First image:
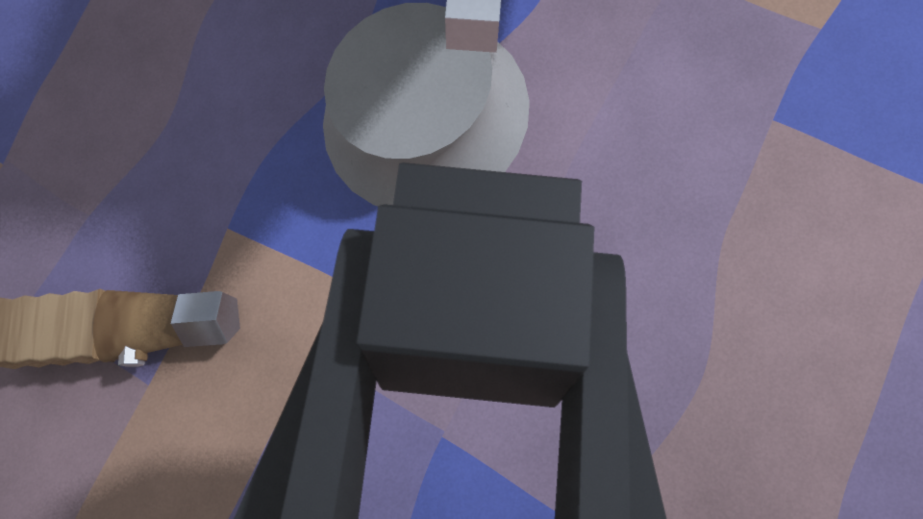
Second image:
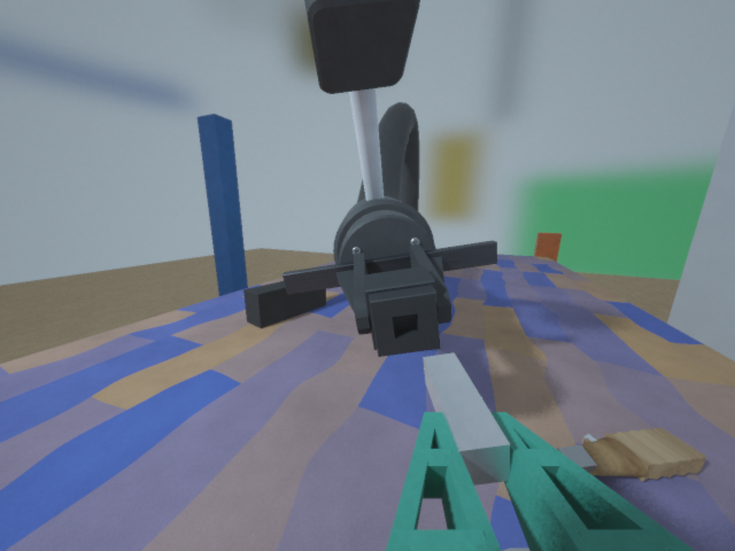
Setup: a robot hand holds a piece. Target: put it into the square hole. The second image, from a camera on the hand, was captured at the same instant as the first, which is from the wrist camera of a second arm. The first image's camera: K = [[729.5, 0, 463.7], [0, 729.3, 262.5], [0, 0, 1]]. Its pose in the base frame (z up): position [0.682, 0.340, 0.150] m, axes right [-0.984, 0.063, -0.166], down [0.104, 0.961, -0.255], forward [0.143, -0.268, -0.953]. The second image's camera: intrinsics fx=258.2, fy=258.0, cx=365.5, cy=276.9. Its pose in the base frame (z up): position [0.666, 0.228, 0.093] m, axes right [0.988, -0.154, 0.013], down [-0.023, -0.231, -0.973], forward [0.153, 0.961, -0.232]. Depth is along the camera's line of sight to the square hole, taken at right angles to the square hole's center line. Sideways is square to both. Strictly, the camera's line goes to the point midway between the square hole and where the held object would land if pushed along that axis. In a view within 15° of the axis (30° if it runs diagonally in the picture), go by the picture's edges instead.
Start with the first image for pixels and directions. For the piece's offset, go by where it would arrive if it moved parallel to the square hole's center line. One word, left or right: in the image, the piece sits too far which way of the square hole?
left
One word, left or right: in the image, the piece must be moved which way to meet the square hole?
right
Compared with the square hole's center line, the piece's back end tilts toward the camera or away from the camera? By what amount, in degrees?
Toward, 3°
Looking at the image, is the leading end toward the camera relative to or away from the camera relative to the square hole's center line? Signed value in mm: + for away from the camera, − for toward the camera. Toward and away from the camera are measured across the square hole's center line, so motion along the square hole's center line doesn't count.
-3
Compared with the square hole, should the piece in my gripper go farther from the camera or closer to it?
It should go farther from the camera.
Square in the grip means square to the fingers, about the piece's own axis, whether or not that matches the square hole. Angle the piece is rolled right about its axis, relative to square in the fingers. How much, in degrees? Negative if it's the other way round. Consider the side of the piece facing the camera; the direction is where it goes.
9
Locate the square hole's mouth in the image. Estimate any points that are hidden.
[486, 207]
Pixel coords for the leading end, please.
[471, 35]
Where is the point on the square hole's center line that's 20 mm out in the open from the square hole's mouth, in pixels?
[498, 82]
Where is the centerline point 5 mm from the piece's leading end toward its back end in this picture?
[474, 6]
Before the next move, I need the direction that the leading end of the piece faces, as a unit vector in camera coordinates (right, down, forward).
[-0.08, 0.95, -0.30]
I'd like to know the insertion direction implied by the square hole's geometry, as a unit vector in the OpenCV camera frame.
[-0.10, 0.93, -0.35]
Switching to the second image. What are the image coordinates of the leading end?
[439, 368]
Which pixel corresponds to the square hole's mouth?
[406, 326]
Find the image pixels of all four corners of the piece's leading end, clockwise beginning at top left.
[422, 357], [454, 352], [455, 379], [425, 383]
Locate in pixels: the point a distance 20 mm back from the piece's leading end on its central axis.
[473, 441]
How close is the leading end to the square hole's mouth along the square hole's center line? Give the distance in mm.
26 mm
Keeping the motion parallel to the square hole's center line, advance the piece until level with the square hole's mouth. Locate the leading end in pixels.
[418, 317]
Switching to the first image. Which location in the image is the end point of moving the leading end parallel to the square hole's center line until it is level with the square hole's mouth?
[453, 195]
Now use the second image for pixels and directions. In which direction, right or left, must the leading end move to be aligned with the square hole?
Left
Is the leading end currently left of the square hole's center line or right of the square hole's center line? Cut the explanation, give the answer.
Right
